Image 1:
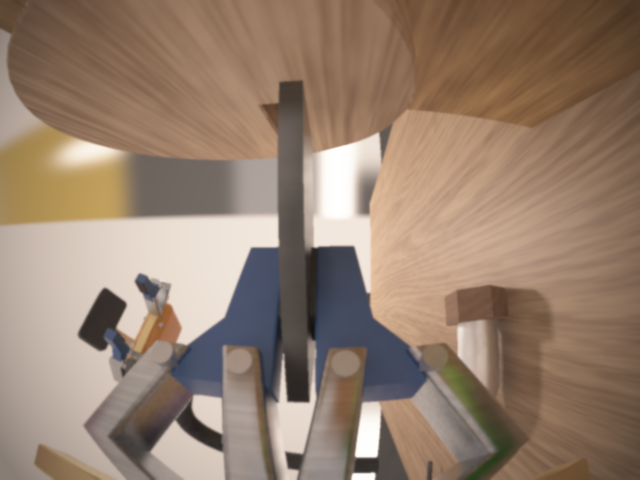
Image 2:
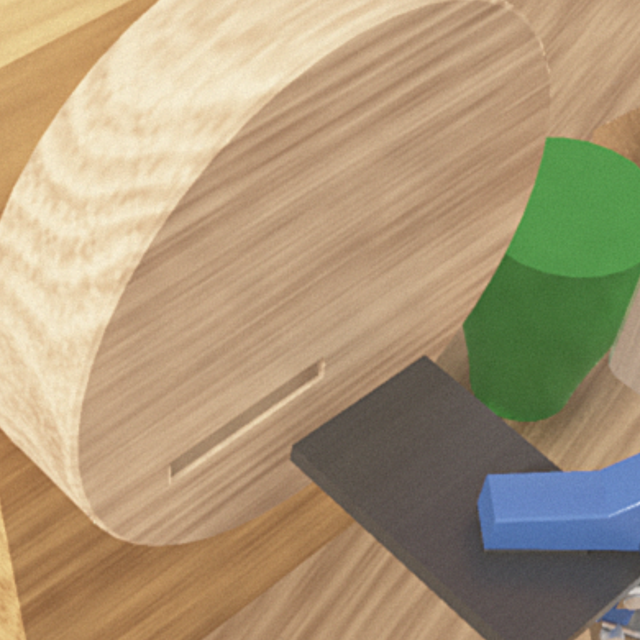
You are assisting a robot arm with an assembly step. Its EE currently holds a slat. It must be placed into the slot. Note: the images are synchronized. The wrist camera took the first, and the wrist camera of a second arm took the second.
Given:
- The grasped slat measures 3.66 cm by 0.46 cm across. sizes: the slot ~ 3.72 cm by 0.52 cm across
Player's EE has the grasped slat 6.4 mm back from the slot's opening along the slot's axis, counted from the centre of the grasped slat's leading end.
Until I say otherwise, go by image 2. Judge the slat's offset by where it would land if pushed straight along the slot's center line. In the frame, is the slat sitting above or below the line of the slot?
Above
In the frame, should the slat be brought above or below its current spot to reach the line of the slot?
Below
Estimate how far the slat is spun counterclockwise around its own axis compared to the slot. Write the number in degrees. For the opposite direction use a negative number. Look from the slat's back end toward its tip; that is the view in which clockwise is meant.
-2.8
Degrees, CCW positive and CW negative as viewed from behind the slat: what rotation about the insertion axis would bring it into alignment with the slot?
2.8°
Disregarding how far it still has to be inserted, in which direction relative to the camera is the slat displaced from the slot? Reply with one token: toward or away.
away
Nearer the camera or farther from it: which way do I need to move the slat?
Nearer the camera.
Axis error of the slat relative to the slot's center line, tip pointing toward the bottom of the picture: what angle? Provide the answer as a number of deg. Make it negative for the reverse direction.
-0.8
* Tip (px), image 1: [299, 117]
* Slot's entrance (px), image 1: [282, 128]
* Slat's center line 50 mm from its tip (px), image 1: [303, 319]
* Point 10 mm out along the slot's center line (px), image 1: [281, 156]
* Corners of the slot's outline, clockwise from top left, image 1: [260, 105], [278, 104], [298, 144], [285, 144]
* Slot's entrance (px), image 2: [249, 418]
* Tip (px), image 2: [358, 405]
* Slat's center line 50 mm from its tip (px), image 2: [547, 572]
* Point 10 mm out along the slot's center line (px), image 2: [285, 451]
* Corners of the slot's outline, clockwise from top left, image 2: [172, 463], [322, 359], [320, 376], [173, 480]
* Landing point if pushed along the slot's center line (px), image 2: [335, 386]
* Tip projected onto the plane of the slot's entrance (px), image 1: [300, 95]
